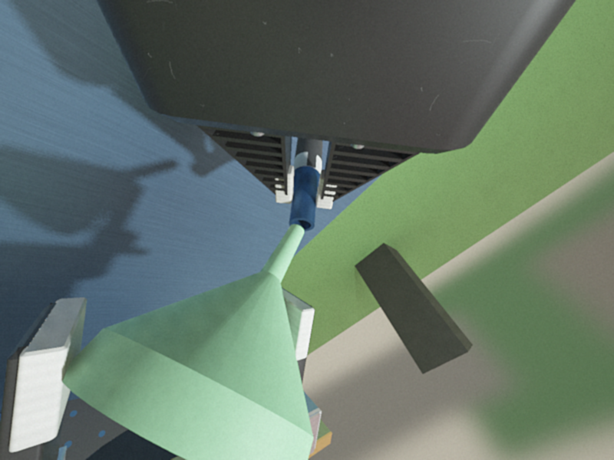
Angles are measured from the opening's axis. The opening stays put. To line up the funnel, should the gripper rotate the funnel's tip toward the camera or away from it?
Rotate the tip 13° toward the camera.
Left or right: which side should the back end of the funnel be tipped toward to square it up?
Right
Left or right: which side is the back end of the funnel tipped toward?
Left
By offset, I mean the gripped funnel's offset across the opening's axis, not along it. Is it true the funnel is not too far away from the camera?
Yes
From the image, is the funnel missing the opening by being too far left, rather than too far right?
Yes
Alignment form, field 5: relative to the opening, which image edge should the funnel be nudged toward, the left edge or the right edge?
Right edge
